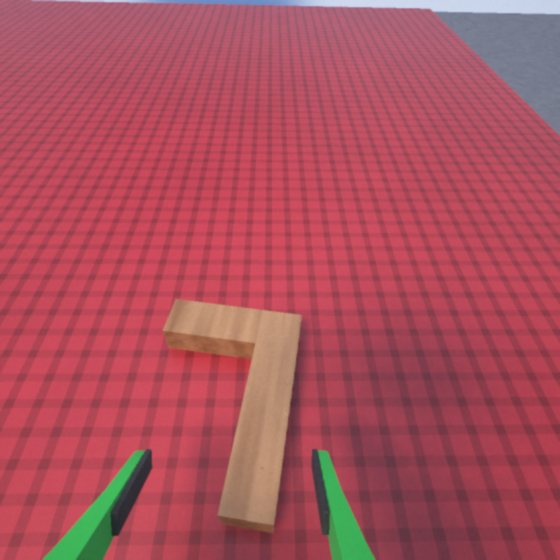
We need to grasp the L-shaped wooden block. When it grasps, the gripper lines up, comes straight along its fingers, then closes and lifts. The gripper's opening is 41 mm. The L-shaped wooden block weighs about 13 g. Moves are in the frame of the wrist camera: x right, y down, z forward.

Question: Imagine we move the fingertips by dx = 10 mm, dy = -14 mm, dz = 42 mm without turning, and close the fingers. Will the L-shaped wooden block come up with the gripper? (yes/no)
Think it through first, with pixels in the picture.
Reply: Open fingertips: [218, 365] and [329, 365]
Their height above the table: 9 mm
Way in: clear.
The fingers overlap it by 7 mm from their tips.
Width at the pads: 16 mm
Once gripped, the pads press on it about 10° from head-on.
Weight: about 13 g
Center of mass: [248, 377]
The pads can hold that.
Answer: yes

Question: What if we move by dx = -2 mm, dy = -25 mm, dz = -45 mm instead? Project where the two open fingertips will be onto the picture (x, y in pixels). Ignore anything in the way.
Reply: [31, 427] and [323, 427]

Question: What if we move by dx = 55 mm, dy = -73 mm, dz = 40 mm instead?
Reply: [340, 204] and [452, 206]

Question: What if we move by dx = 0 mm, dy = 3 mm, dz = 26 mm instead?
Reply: [178, 430] and [305, 430]

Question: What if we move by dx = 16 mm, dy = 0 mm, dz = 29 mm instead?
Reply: [229, 418] and [352, 418]

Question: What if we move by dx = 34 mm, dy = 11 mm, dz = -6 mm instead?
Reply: [283, 512] and [451, 512]

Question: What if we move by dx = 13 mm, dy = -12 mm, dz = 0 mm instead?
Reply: [203, 412] and [362, 412]
